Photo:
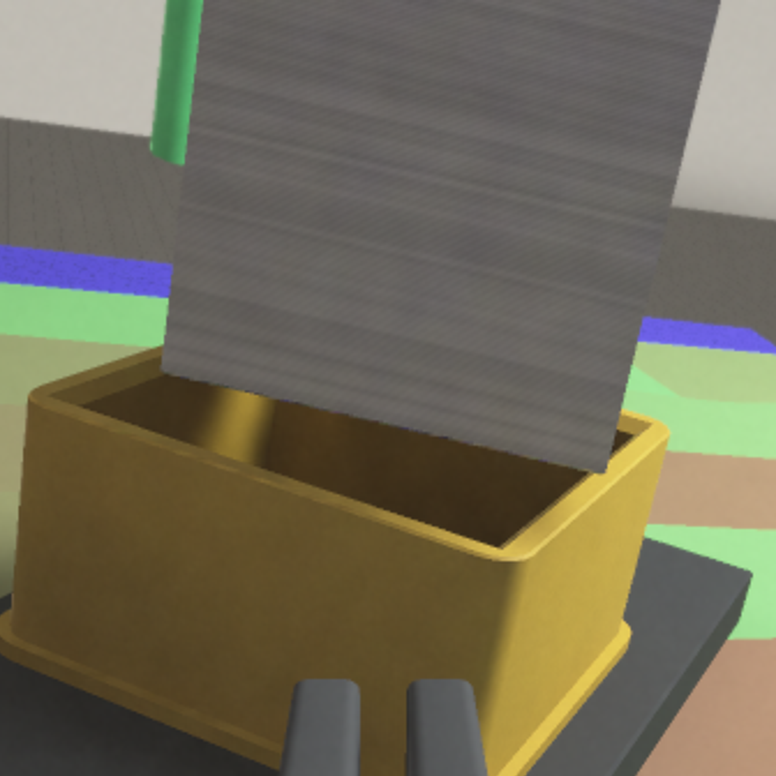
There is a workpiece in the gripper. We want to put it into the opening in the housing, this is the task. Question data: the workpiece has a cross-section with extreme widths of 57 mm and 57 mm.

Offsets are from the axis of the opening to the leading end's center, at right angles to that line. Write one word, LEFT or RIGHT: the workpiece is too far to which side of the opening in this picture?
RIGHT
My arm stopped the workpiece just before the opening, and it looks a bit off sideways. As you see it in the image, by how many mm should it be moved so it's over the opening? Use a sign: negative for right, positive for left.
+5 mm
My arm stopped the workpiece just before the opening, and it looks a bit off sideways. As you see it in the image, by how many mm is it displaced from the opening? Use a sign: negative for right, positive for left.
-5 mm
